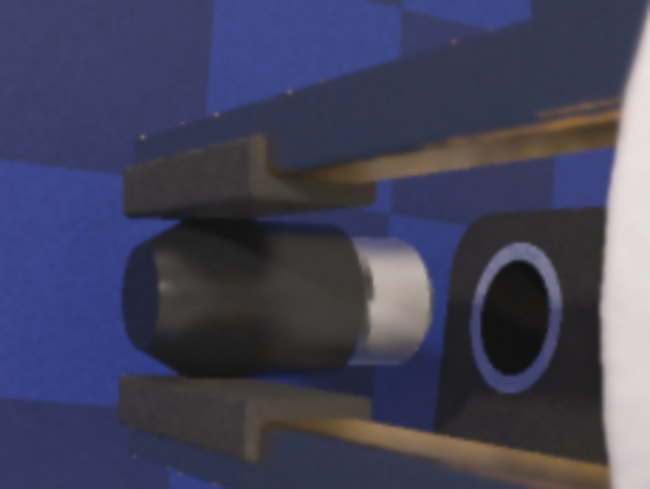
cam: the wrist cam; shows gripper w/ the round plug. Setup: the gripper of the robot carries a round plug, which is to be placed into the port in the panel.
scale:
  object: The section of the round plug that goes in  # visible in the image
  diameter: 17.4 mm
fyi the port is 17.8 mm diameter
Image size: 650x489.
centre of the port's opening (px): [514, 317]
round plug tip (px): [410, 302]
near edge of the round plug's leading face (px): [434, 305]
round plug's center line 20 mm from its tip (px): [286, 299]
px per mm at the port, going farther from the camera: 3.9
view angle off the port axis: 52 deg
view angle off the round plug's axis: 57 deg
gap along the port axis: 22.5 mm
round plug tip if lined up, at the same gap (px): [393, 302]
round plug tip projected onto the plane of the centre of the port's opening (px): [532, 317]

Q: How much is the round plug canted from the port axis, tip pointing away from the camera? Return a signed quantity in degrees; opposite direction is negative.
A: 0

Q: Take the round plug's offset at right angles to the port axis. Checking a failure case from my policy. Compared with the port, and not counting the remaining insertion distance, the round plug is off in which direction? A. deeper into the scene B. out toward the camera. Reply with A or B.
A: B

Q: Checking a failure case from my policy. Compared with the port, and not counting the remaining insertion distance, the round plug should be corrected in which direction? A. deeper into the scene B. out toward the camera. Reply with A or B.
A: A
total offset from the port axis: 4.5 mm
